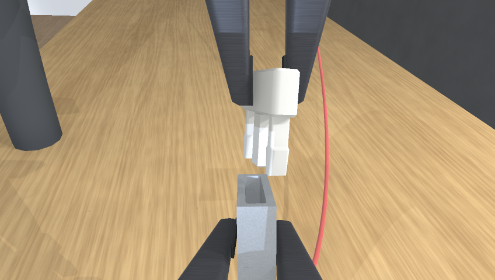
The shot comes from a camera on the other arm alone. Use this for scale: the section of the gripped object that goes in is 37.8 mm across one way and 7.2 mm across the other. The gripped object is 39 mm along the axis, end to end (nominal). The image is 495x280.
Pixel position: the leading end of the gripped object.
(262, 165)
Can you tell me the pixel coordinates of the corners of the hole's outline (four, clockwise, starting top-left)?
(244, 175), (260, 175), (266, 203), (245, 203)
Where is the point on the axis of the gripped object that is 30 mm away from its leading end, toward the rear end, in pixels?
(266, 93)
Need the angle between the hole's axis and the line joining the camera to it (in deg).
73 deg
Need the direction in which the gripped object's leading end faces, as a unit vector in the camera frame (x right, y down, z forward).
[-0.05, 0.99, 0.16]
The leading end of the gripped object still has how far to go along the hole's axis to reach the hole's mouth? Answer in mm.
9.2 mm
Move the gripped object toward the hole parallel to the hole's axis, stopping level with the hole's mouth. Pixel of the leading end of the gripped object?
(262, 186)
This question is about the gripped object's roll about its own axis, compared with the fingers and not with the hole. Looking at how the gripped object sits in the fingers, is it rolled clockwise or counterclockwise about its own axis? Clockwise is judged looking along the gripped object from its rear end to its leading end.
Counterclockwise
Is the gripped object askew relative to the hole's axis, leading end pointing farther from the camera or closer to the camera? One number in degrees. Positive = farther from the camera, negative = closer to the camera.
0
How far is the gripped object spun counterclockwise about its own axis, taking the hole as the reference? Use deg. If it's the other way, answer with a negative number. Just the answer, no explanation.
16
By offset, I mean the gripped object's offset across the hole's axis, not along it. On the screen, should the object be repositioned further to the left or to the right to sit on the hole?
It should be repositioned further to the left.
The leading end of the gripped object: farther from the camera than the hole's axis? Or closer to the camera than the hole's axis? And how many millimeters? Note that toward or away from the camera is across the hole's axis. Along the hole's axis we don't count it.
Farther, 2.5 mm
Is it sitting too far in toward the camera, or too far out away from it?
Too far out away from it
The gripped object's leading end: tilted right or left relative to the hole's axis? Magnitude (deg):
Left, 3 deg
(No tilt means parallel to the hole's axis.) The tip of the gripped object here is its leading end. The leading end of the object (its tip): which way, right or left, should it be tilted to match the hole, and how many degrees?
Right, 3°
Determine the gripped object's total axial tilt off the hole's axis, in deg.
3 deg
